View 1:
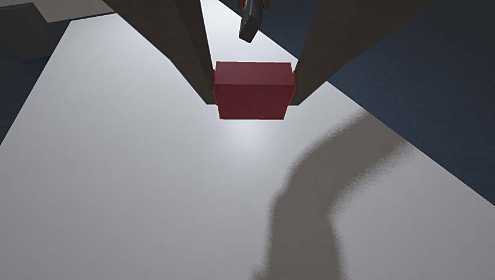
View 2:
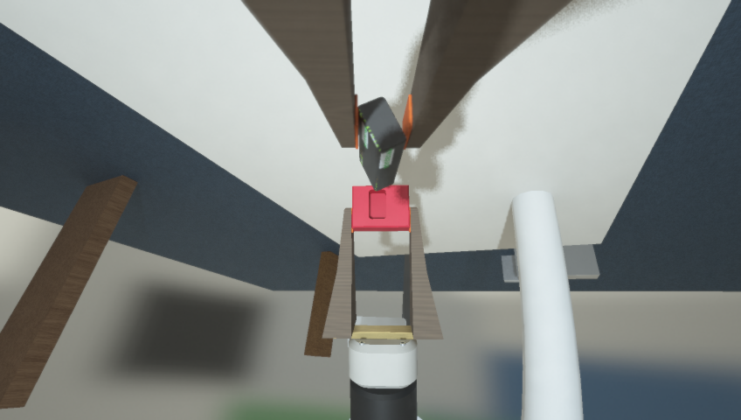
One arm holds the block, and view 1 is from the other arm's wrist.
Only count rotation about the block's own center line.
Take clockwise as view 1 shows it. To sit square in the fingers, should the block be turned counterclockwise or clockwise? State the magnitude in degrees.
counterclockwise, 25°
